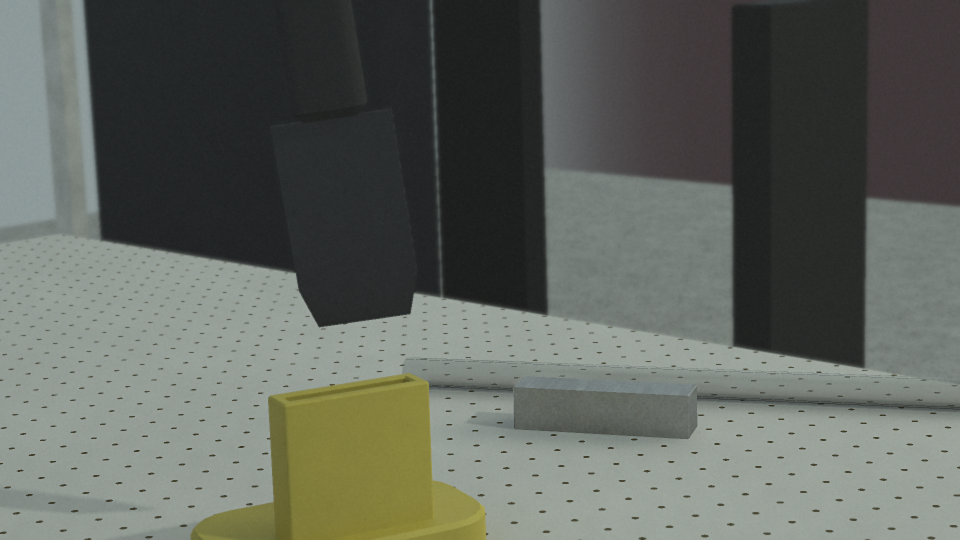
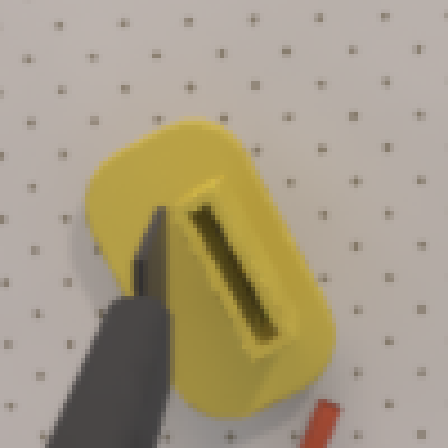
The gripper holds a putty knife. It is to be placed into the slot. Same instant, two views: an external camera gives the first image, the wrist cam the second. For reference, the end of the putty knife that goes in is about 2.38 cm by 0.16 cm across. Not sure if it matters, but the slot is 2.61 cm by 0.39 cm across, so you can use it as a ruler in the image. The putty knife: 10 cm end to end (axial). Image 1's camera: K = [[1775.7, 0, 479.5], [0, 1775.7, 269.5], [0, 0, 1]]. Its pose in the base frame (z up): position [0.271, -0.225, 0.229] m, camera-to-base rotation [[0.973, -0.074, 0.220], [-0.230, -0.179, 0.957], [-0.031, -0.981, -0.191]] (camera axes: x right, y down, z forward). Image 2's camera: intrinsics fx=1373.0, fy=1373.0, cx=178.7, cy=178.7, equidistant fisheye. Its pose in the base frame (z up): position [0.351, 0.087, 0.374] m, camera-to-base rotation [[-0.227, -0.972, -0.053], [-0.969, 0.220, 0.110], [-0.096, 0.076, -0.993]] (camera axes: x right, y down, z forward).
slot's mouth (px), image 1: x=349, y=388
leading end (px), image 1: x=364, y=320
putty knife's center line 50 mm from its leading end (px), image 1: x=323, y=71
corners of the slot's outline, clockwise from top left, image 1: x=282, y=396, x=404, y=376, x=413, y=380, x=290, y=400
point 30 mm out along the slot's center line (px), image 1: x=342, y=236
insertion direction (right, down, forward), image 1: [0.03, 0.98, 0.19]
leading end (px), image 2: x=165, y=267
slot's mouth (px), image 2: x=233, y=276
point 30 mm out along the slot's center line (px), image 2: x=222, y=305
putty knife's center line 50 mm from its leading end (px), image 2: x=132, y=366
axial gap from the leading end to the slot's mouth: 11 mm
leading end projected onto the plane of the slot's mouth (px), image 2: x=172, y=258
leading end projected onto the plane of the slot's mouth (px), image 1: x=367, y=374
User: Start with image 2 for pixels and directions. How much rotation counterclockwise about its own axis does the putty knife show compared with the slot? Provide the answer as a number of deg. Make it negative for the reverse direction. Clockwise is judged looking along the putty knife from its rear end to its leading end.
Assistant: -29
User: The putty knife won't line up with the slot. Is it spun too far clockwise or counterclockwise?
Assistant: It's spun 29° too far clockwise.
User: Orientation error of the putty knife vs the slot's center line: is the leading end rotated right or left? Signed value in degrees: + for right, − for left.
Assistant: -1
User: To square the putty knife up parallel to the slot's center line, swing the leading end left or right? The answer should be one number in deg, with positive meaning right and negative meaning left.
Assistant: 1
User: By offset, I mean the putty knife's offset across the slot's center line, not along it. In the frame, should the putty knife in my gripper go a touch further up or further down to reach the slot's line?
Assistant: down
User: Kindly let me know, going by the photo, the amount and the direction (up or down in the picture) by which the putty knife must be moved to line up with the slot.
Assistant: Down, 3 mm
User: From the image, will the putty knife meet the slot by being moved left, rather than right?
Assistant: No
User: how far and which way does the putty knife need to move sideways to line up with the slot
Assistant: 10 mm right
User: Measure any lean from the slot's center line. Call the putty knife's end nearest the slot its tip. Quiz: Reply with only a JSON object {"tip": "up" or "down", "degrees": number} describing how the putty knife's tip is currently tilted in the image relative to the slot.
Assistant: {"tip": "up", "degrees": 7}
